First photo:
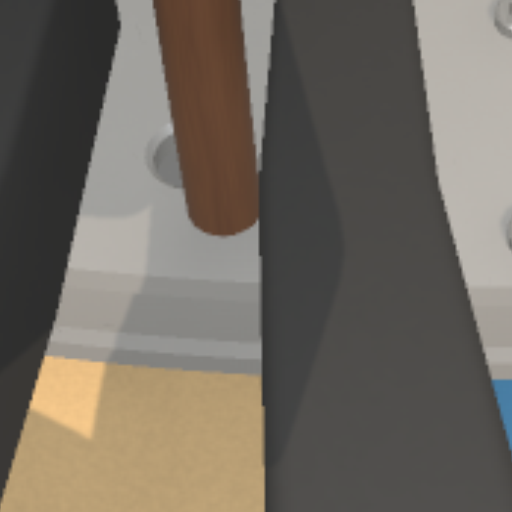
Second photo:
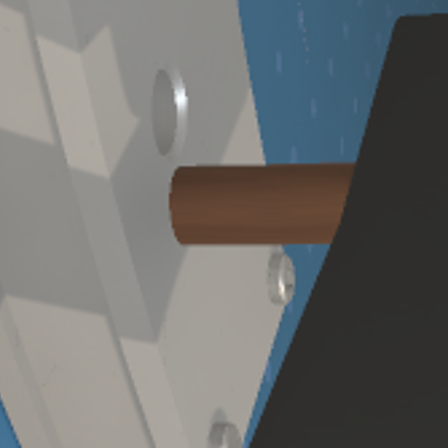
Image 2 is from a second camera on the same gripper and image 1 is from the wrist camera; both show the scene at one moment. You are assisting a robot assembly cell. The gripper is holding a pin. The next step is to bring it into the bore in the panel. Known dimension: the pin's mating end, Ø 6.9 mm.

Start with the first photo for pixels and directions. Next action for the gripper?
Move the pin 2 mm to the left and 10 mm further from the camera. Then push it straight in.
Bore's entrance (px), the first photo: [192, 153]
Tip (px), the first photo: [224, 207]
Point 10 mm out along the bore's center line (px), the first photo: [181, 88]
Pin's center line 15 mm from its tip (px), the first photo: [209, 103]
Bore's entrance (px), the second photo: [170, 112]
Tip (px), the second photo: [182, 205]
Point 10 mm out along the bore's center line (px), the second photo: [273, 111]
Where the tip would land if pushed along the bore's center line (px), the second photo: [151, 205]
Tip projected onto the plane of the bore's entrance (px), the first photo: [227, 225]
